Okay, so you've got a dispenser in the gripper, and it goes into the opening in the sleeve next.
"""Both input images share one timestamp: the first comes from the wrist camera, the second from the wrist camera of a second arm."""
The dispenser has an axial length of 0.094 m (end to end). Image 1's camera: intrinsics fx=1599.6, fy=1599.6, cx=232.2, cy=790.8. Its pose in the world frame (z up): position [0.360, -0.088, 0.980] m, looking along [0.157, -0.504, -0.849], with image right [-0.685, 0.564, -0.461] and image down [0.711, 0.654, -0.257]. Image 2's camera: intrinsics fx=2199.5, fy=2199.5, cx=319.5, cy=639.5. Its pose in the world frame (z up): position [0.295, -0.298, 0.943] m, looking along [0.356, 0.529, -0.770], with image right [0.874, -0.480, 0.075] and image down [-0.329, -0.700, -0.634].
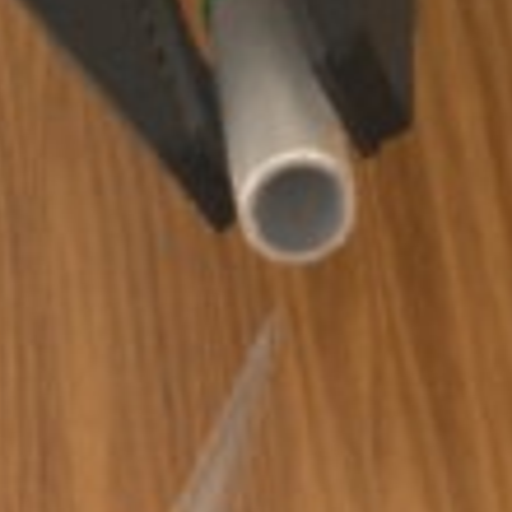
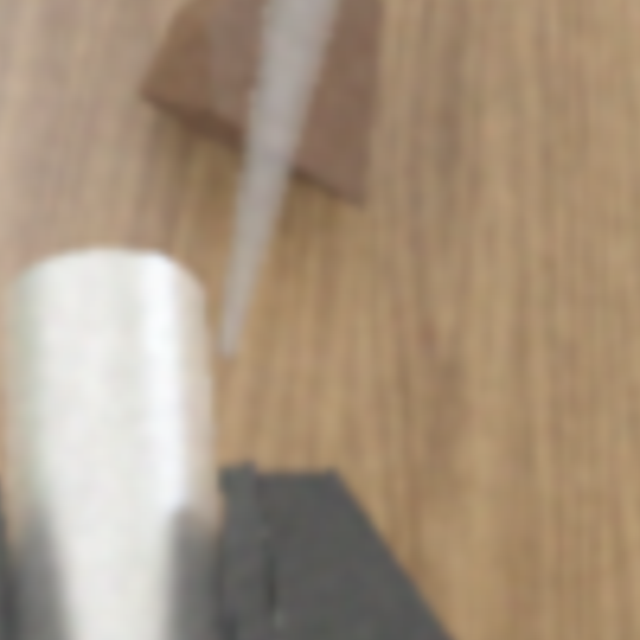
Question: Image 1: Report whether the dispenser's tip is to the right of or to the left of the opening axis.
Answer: left

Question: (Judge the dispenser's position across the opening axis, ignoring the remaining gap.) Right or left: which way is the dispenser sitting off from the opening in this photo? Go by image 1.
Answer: left

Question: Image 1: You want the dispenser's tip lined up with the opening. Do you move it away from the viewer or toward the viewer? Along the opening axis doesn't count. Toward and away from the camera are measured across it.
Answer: toward

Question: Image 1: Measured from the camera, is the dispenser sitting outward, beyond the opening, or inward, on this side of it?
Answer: Outward

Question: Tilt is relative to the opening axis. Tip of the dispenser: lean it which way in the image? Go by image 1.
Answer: Left

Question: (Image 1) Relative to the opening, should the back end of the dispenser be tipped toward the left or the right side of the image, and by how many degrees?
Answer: Toward the right side, 17 degrees
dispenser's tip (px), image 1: (276, 317)
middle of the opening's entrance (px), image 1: (299, 210)
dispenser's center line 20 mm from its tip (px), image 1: (238, 425)
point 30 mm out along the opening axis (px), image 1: (337, 374)
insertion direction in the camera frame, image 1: [-0.09, -0.74, 0.67]
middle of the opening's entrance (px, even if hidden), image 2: (103, 297)
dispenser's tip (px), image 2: (224, 357)
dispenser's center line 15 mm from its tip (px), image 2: (270, 148)
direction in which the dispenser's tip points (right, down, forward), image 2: [-0.20, 0.96, -0.21]
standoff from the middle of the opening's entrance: 0.4 mm
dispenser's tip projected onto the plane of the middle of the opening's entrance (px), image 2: (224, 361)
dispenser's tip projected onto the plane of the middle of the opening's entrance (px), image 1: (276, 315)

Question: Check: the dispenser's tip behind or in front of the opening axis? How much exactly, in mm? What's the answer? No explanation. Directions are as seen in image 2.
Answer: 9.6 mm behind

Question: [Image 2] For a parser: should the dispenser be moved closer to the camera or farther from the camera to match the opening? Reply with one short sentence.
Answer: It should be moved closer to the camera.
